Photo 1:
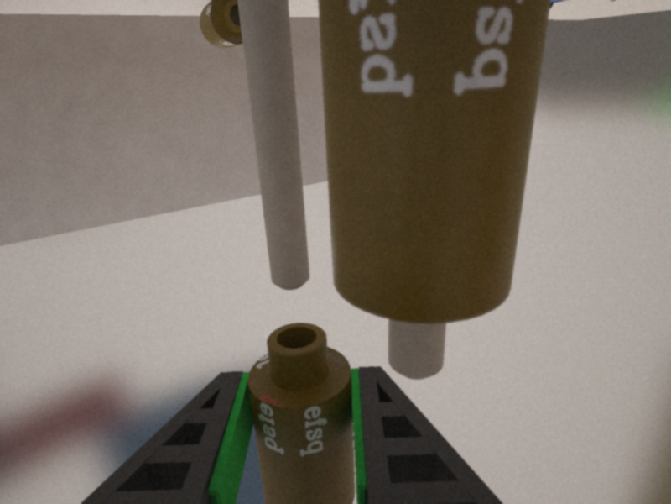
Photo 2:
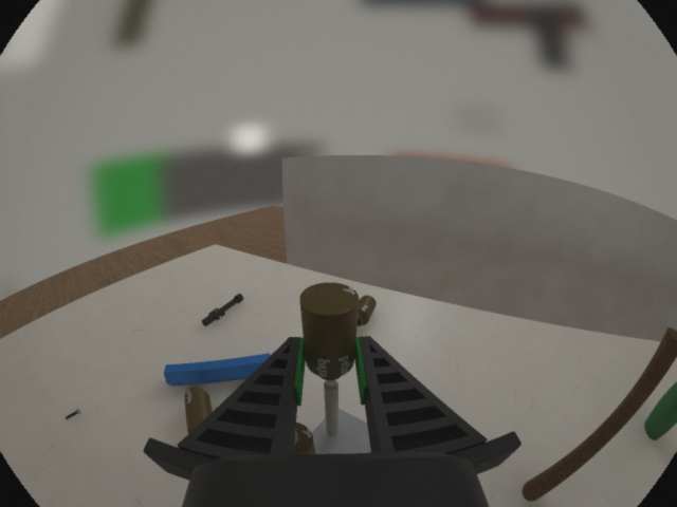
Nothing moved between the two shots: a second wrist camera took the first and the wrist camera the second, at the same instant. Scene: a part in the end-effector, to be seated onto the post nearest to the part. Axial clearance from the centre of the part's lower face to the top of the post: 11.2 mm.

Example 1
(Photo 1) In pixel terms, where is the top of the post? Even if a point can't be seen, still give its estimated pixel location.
(291, 284)
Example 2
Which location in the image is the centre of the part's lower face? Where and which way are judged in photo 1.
(296, 337)
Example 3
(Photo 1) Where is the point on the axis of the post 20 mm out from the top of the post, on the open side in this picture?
(299, 366)
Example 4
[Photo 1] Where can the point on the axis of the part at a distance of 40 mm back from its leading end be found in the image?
(309, 483)
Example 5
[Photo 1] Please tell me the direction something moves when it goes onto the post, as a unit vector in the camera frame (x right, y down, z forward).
[-0.05, -0.91, -0.40]
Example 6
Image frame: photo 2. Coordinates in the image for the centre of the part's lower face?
(330, 371)
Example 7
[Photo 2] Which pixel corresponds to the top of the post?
(331, 382)
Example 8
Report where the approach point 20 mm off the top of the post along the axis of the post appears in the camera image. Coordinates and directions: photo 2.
(330, 355)
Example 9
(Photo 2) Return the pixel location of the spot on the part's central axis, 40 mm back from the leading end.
(329, 302)
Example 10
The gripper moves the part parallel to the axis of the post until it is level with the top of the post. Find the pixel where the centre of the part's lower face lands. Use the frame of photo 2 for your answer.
(330, 385)
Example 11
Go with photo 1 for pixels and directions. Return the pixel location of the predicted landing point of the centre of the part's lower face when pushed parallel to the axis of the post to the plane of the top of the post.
(292, 288)
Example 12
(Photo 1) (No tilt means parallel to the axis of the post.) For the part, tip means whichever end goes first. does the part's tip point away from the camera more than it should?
yes
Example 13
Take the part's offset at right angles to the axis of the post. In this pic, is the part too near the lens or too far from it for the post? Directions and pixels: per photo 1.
Too near
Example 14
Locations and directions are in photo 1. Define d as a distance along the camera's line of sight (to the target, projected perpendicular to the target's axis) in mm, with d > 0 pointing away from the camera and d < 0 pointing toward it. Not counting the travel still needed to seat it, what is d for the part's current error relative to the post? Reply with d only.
-2
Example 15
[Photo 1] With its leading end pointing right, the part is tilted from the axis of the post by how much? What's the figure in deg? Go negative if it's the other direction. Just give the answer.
1
